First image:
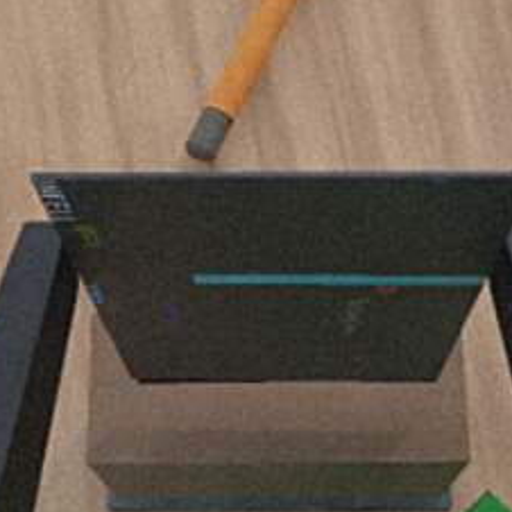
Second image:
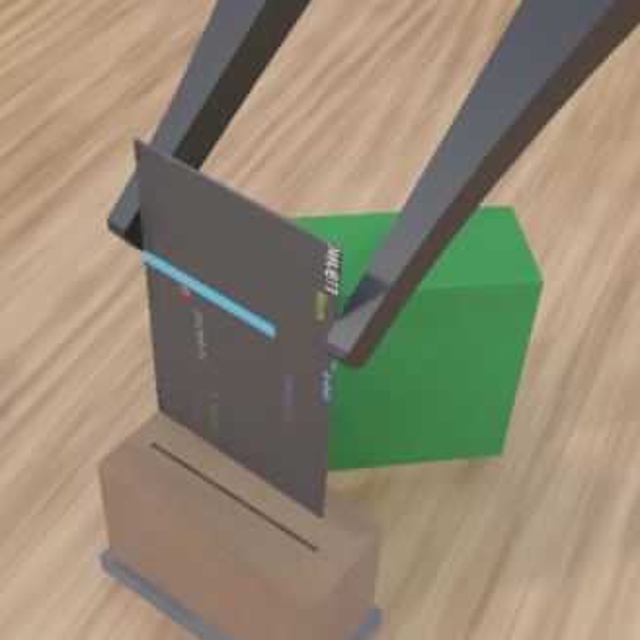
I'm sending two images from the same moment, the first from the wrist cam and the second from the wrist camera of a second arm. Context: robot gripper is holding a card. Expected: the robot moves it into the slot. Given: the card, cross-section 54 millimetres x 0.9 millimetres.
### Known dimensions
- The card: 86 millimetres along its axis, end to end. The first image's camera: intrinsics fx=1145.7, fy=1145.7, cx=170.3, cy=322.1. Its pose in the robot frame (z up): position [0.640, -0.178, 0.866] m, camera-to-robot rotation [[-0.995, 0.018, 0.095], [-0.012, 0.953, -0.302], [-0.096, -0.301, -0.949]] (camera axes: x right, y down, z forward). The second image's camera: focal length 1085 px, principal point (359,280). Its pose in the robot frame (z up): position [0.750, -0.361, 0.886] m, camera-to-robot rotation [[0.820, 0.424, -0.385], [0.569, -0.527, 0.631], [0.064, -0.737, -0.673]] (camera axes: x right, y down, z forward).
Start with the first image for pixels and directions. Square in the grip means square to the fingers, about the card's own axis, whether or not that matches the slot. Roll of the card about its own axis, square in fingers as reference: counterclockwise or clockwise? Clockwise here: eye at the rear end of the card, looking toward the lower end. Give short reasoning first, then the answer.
Across its lower end, its midline runs from (139,376) to (427,381)
Square in the fingers, that would run from (138,380) to (427,377)
So it's rolled about 2° clockwise
Answer: Clockwise

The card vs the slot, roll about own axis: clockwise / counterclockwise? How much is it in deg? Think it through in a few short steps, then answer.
Across its lower end, its midline runs from (139,376) to (427,381)
Matched to the slot, that would run from (138,380) to (427,377)
So it's rolled about 2° clockwise
Answer: Clockwise, 2°

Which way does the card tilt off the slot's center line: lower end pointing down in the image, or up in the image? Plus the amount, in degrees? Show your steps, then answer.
Lower end at (281,378)
50 mm back along its center line: (279,285)
If it were straight, that would be at (279,285)
The difference has a component of 0.0 px up in the image
At about 6.89 px/mm, that's 0.0 / 6.89 = 0.0 mm
Its rear end leans asin(0.0 / 50) = 0° that way
Answer: 0°

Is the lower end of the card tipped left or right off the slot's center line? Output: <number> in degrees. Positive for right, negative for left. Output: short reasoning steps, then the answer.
Lower end at (281,378)
50 mm back along its center line: (279,285)
If it were straight, that would be at (279,285)
The difference has a component of 0.0 px right
At about 7.34 px/mm, that's 0.0 / 7.34 = 0.0 mm
Its rear end leans asin(0.0 / 50) = 0° that way
Answer: 0

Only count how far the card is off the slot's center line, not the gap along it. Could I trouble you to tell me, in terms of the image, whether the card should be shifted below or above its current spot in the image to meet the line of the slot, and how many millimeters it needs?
Above, 2.9 mm

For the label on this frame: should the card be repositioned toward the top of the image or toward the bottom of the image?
Top
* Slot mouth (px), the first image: (279,378)
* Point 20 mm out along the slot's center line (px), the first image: (279,348)
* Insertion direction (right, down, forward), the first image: [0.10, 0.30, 0.95]
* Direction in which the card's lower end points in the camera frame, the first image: [0.10, 0.30, 0.95]
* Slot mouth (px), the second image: (231,495)
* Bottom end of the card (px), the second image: (237,461)
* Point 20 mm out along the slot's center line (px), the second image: (230,446)
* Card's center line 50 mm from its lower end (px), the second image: (235,319)
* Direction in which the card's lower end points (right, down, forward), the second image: [-0.06, 0.74, 0.67]
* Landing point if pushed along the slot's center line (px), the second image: (238,487)
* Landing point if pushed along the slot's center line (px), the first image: (281,393)
